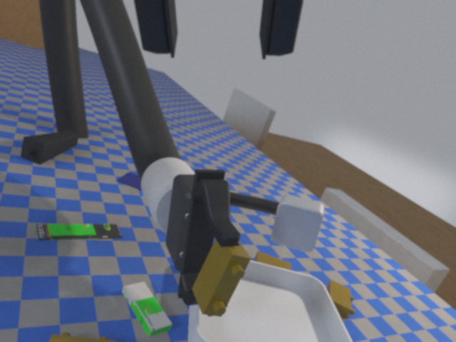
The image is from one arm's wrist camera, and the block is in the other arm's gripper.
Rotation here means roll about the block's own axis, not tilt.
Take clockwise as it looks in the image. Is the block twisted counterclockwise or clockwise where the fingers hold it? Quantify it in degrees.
Clockwise, 16°
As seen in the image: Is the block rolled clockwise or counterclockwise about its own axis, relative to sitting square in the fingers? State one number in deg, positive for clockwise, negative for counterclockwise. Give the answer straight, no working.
16
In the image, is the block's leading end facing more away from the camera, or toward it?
Toward
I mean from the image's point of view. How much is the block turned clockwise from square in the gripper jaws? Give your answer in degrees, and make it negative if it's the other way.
16
